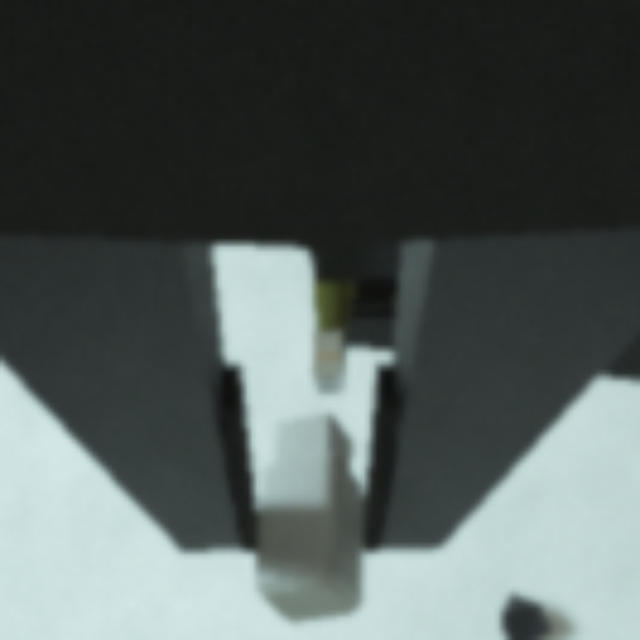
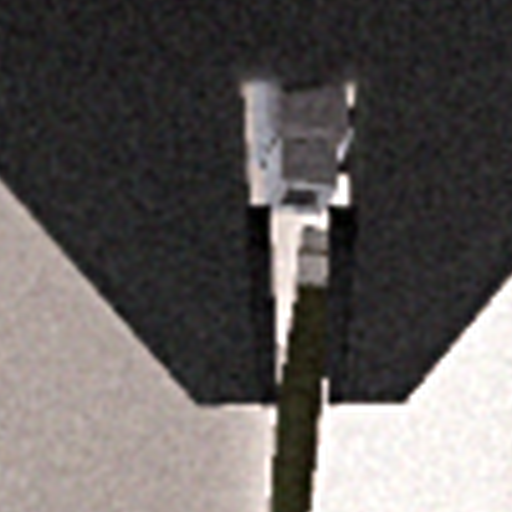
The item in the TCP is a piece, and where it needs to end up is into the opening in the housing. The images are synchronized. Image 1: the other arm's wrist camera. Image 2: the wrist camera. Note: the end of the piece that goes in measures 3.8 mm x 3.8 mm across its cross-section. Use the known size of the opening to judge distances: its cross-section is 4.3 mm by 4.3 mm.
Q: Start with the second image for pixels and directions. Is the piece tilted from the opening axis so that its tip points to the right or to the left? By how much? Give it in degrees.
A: Right, 6°
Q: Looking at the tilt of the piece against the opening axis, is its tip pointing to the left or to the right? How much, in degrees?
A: Right, 6°
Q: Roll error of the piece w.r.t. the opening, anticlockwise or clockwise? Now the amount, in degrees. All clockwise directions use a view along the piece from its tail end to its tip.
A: Hard to tell from this view: somewhere between 7° clockwise and 31° anticlockwise. I'd look again from closer, or from another side.
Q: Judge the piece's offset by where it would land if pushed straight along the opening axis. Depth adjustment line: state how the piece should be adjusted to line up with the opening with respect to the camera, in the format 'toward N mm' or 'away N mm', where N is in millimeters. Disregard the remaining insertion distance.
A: away 2 mm
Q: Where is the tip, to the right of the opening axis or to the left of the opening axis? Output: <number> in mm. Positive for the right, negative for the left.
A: 2
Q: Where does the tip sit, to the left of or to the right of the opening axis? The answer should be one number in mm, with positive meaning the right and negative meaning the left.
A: 2
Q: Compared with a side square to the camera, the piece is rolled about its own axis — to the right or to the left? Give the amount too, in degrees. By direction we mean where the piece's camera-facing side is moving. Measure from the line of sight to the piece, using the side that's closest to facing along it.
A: Unclear from this view: probably between 59° left and 16° right. I'd look again from closer, or from another side.
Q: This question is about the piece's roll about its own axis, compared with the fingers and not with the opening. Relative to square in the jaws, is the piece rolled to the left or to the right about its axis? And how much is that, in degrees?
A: Unclear from this view: probably between 21° left and 18° right. I'd look again from closer, or from another side.
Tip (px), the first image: [328, 386]
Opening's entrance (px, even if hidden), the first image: [314, 432]
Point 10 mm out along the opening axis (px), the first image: [317, 368]
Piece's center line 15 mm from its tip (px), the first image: [332, 302]
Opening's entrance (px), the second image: [300, 198]
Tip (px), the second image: [316, 232]
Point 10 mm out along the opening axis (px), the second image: [301, 271]
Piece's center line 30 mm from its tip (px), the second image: [293, 470]
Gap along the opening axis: 6 mm
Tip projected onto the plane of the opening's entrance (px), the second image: [315, 191]
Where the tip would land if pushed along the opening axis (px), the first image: [326, 424]
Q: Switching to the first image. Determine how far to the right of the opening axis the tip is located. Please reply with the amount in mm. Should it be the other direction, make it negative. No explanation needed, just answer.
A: 2
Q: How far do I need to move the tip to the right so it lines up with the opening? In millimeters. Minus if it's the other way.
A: -2
